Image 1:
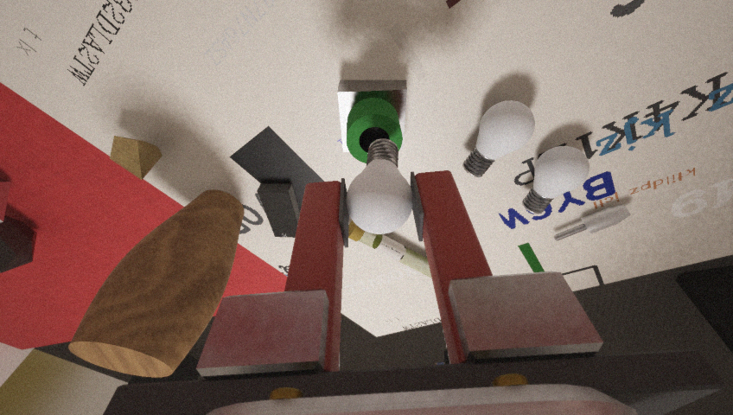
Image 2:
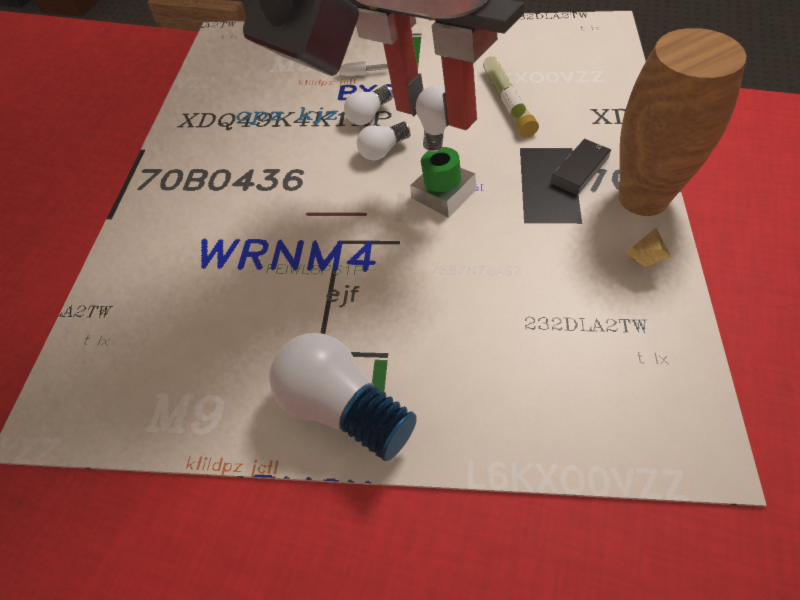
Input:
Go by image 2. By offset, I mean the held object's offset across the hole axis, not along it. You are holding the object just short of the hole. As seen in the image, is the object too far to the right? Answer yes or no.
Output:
No
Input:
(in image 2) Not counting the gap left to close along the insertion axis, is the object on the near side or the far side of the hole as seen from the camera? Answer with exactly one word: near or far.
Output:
far
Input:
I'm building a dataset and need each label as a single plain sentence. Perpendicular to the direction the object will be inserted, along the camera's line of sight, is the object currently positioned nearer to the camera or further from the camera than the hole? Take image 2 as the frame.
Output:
It is positioned further from the camera.
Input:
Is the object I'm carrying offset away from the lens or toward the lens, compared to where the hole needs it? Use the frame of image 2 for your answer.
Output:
It's offset away from the lens.
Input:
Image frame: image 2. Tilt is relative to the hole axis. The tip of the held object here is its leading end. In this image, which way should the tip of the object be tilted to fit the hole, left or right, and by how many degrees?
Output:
Right, 11 degrees
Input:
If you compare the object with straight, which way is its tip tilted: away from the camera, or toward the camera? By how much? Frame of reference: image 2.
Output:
Toward the camera, 2 degrees
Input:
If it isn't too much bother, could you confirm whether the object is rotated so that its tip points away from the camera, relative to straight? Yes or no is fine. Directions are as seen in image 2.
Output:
No
